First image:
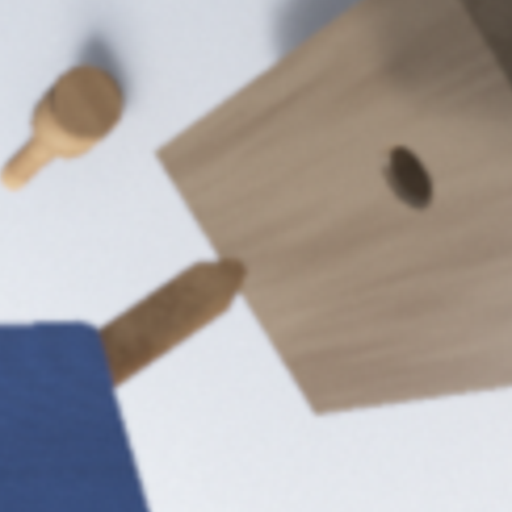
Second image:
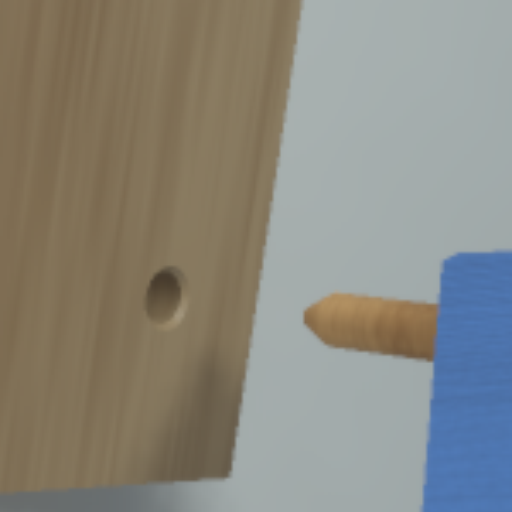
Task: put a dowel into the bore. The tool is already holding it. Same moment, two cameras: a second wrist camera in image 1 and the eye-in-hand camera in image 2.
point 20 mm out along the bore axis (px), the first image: (234, 285)
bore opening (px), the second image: (167, 298)
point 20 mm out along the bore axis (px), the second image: (315, 327)
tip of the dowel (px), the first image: (240, 266)
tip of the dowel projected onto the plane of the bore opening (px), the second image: (175, 291)
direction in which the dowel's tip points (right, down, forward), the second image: [-0.81, -0.13, 0.57]
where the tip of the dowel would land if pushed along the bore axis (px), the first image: (395, 168)

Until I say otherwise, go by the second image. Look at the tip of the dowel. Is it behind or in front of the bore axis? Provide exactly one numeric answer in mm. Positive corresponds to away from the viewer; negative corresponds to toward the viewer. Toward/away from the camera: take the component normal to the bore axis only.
1.1
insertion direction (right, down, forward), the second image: [-0.83, -0.17, 0.53]
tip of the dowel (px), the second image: (308, 316)
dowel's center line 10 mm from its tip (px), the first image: (153, 326)
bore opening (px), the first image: (406, 176)

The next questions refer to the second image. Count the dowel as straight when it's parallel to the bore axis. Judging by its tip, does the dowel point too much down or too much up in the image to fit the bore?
down
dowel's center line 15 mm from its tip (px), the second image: (429, 332)

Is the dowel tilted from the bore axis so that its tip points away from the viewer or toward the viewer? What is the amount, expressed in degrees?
away, 2.7°
